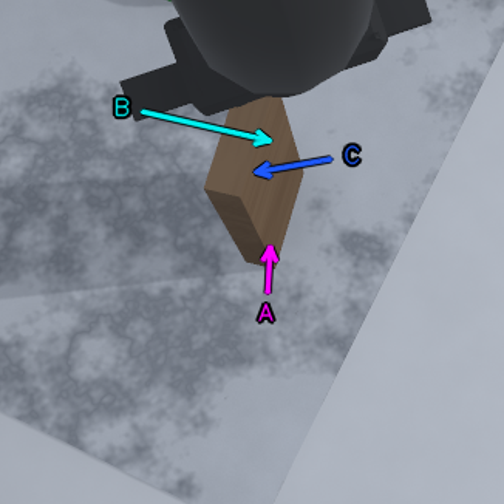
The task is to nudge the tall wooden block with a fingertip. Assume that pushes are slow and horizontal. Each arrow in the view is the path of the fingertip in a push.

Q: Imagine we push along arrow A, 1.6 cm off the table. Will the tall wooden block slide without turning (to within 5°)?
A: Yes.
